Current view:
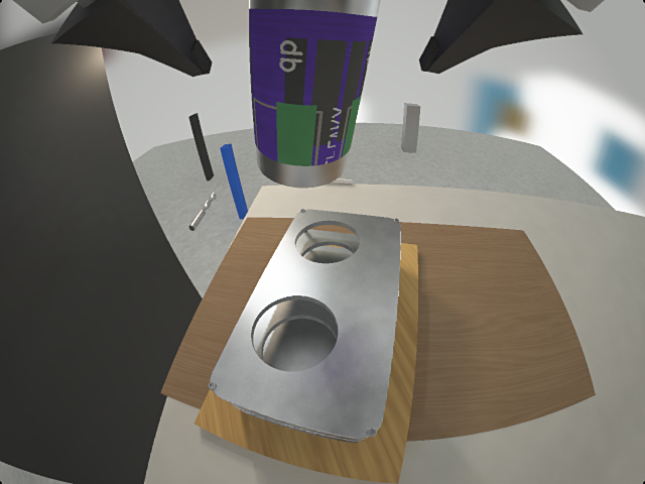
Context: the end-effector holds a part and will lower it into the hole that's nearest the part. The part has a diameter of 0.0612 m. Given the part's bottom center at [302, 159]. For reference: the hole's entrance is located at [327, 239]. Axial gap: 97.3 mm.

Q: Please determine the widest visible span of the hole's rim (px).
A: 65

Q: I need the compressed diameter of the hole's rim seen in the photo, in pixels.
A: 43

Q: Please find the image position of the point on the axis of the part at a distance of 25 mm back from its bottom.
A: [303, 128]

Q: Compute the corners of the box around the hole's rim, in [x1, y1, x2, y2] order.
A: [294, 220, 360, 263]

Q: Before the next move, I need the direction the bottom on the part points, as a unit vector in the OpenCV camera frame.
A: [-0.10, 0.56, 0.82]

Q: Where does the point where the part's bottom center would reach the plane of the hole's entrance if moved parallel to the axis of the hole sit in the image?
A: [313, 260]

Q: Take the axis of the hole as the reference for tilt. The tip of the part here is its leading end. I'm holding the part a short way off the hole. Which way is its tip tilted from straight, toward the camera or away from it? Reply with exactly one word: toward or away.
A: away

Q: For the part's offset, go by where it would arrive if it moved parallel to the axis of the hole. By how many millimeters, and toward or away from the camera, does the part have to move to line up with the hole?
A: 27.1 mm away from the camera.

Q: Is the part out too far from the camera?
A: No

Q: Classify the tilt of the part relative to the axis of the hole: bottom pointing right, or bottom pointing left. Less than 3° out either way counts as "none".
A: left

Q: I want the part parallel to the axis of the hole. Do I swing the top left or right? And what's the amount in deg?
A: 8° left

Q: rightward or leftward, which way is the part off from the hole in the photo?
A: leftward

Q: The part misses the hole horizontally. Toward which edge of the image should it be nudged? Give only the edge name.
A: right
